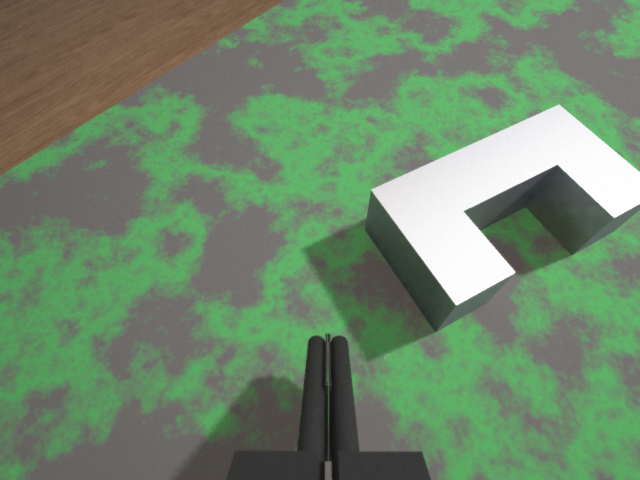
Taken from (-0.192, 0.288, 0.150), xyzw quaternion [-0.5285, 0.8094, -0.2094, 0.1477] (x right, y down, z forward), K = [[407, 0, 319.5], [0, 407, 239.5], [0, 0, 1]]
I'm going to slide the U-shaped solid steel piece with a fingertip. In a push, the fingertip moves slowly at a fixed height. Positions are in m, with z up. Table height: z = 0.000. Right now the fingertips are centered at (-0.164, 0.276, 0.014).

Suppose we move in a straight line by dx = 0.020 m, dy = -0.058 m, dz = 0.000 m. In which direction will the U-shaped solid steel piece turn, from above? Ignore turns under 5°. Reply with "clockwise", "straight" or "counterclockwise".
straight

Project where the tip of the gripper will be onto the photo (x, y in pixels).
(447, 252)

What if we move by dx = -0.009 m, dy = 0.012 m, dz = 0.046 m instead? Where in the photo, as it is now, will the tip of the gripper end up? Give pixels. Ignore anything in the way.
(292, 379)
